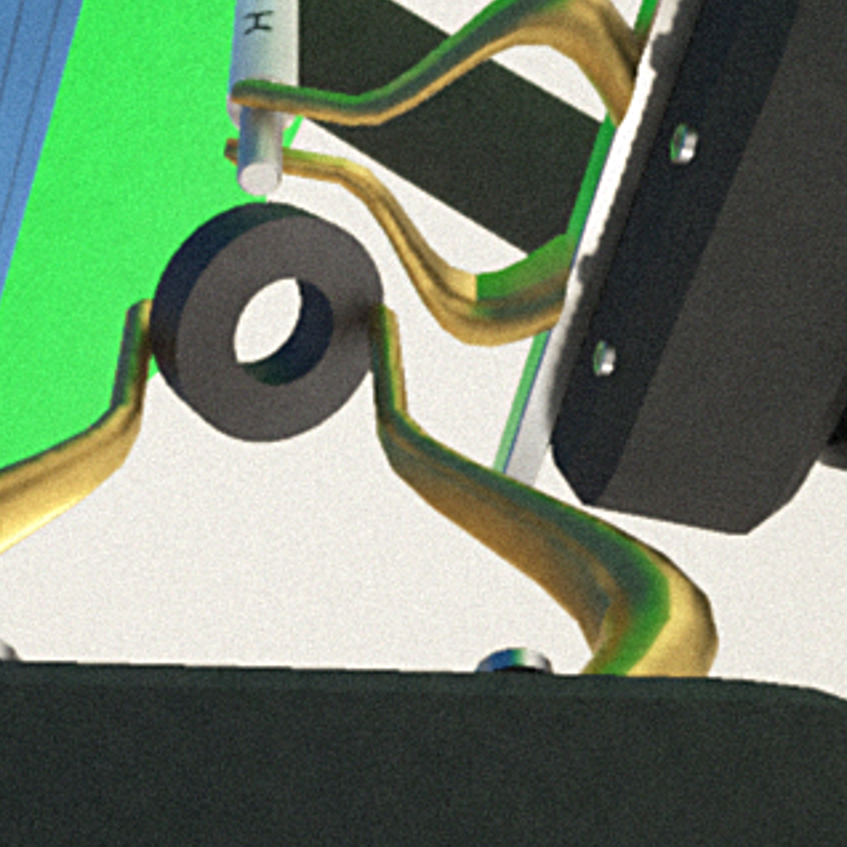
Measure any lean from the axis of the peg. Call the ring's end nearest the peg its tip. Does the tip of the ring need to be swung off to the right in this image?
Yes.

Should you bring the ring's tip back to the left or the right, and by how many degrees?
The right, 29°

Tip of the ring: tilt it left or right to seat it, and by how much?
Right by 29°

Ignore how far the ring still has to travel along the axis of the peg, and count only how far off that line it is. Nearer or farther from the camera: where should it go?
farther

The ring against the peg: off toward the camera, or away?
toward the camera

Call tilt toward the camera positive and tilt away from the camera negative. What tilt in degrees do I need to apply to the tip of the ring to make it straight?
+20°

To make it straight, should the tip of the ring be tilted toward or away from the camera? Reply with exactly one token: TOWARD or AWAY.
TOWARD

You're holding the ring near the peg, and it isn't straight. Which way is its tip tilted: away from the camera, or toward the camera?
away
